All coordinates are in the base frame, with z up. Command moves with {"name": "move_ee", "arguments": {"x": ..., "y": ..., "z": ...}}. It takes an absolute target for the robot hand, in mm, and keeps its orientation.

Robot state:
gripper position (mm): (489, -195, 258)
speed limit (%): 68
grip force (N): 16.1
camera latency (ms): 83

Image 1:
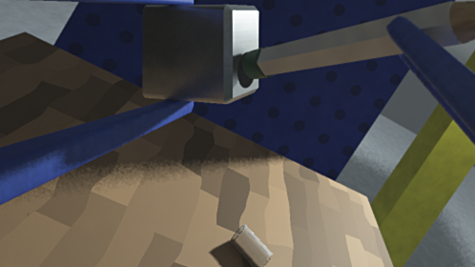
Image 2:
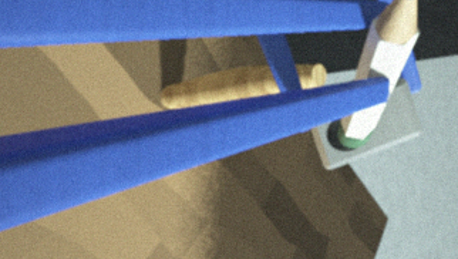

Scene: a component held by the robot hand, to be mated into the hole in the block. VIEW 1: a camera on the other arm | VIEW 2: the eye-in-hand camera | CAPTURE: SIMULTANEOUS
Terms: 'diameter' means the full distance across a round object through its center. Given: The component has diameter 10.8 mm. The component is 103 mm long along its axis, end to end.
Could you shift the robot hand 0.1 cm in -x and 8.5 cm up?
{"name": "move_ee", "arguments": {"x": 488, "y": -195, "z": 343}}

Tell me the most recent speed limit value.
68%
